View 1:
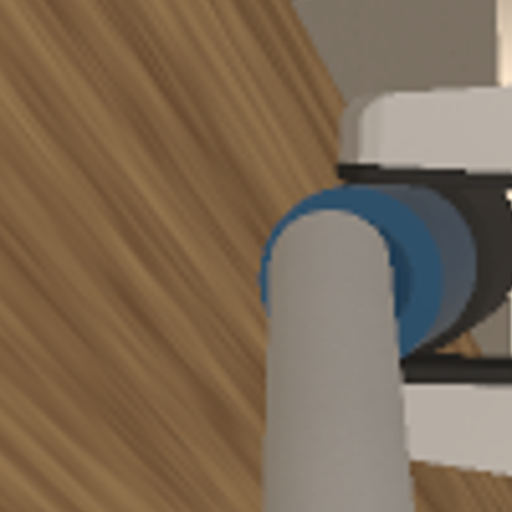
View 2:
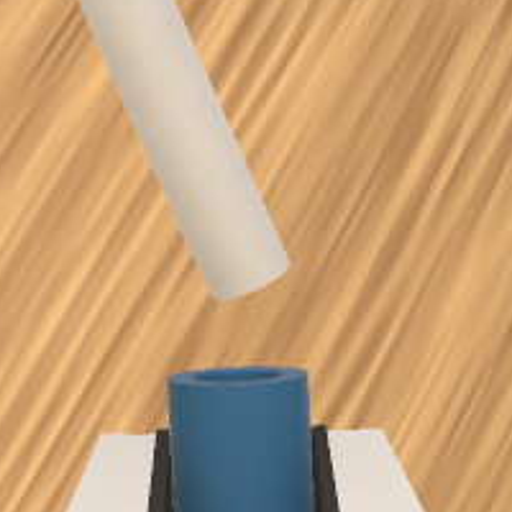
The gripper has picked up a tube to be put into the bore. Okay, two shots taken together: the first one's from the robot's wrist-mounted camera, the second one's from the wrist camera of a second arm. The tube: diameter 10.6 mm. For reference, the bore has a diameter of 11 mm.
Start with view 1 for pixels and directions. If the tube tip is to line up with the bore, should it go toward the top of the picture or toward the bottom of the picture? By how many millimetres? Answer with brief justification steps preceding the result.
Tip at (329, 264), bore at (350, 279)
Gap along the axis ≈ 12.0 mm
Pushed straight in, it lands at (356, 256)
Its miss has a component of 23.0 px toward the top of the picture
Scale that way ≈ 10.56 px/mm
Offset = 23.0 / 10.56 = 2.2 mm
=> Down, 2.2 mm
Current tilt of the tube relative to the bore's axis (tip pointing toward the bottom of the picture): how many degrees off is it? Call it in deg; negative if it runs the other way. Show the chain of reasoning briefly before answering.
Tip at (329, 264)
30 mm back along its center line: (335, 437)
If it were straight, that would be at (246, 290)
The difference has a component of 149.5 px toward the bottom of the picture
At about 13.3 px/mm, that's 149.5 / 13.3 = 11.2 mm
Its tail end leans asin(11.2 / 30) = 22° that way, so its tip points toward the top of the picture
=> -22
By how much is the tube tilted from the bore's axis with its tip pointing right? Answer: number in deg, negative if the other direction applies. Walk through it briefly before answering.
Tip at (329, 264)
30 mm back along its center line: (335, 437)
If it were straight, that would be at (246, 290)
The difference has a component of 80.8 px right
At about 13.16 px/mm, that's 80.8 / 13.16 = 6.1 mm
Its tail end leans asin(6.1 / 30) = 12° that way, so its tip points left
=> -12
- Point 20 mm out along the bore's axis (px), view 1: (304, 296)
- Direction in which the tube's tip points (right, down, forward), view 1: [-0.04, -0.27, 0.96]
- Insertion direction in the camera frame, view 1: [0.18, 0.11, 0.98]
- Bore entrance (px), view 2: (237, 375)
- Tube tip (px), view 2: (250, 279)
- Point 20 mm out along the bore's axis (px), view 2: (230, 216)
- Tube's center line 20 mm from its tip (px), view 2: (184, 133)
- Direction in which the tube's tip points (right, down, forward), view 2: [0.40, 0.91, 0.12]
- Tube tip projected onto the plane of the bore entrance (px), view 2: (255, 375)
